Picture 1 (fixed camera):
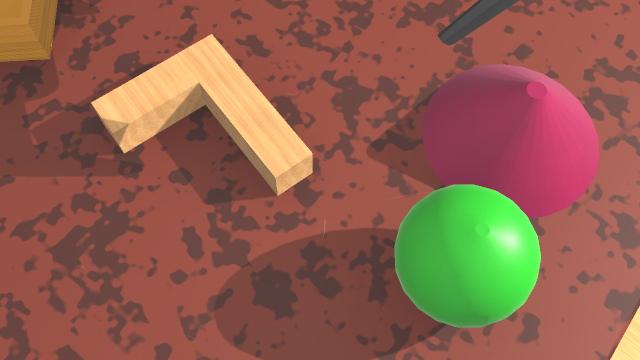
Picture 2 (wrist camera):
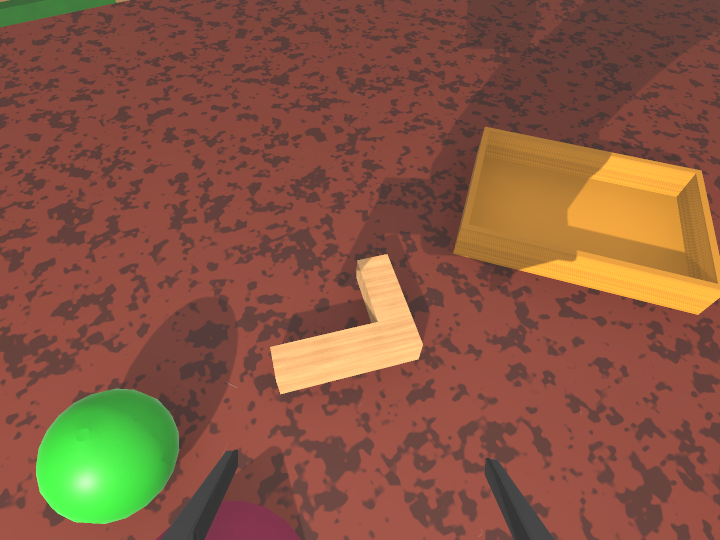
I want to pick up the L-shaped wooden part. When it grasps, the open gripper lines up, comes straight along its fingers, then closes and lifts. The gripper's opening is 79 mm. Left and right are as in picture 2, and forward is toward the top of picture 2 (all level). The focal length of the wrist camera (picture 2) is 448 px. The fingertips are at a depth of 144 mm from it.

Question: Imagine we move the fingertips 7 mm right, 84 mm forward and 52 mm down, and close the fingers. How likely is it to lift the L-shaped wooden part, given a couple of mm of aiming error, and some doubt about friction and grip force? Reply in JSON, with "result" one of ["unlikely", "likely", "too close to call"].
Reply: {"result": "too close to call"}

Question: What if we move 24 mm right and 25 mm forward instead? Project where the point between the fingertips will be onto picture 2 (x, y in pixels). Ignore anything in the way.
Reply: (428, 388)

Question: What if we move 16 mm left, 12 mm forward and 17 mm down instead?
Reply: (316, 438)
